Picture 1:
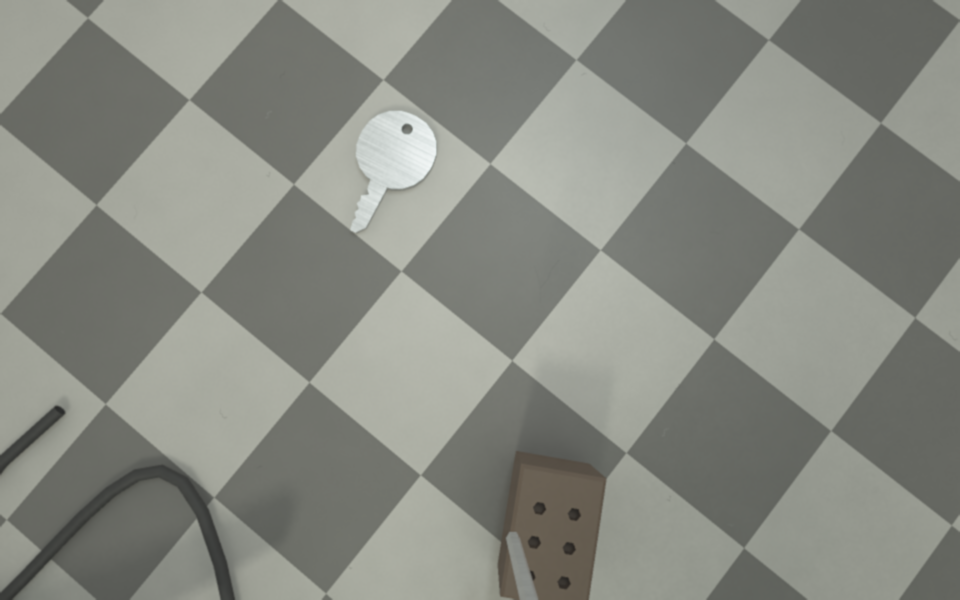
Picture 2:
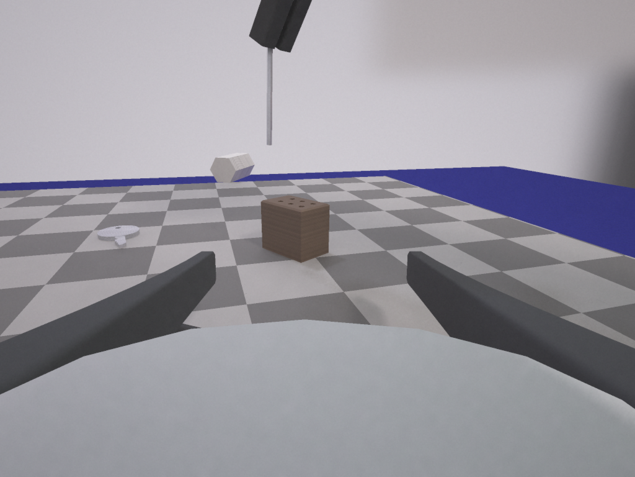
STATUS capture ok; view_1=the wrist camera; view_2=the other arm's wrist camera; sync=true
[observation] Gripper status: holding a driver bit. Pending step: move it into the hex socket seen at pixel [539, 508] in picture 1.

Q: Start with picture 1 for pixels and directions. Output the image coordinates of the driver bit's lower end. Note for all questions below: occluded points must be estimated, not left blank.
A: (512, 537)

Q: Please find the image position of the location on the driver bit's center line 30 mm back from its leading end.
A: (524, 581)

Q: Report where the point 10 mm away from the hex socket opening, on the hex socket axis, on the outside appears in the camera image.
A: (542, 516)

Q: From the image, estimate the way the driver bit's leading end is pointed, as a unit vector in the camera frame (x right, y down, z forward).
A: [-0.02, 0.09, 1.00]

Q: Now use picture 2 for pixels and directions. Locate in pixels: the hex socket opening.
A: (280, 201)

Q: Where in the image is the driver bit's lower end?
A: (269, 145)

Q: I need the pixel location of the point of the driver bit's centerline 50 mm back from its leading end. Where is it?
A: (269, 49)

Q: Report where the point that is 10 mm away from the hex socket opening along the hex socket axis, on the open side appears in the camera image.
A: (280, 185)

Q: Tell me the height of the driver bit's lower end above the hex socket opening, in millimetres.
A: 35 mm

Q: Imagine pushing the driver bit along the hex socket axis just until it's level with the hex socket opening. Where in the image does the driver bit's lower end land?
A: (270, 203)

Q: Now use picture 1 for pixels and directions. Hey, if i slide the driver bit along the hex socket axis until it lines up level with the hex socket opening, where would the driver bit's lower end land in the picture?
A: (507, 507)

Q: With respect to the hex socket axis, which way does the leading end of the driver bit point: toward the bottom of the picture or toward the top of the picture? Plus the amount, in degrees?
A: up, 1°

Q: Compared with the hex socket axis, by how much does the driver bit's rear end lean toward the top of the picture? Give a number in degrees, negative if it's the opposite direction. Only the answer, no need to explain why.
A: -1

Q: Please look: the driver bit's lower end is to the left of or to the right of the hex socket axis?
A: left

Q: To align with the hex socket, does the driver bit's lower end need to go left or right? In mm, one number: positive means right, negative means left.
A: 9

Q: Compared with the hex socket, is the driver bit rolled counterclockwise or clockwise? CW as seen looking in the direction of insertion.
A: counterclockwise

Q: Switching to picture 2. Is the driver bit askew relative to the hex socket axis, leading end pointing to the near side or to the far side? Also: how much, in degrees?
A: 0°
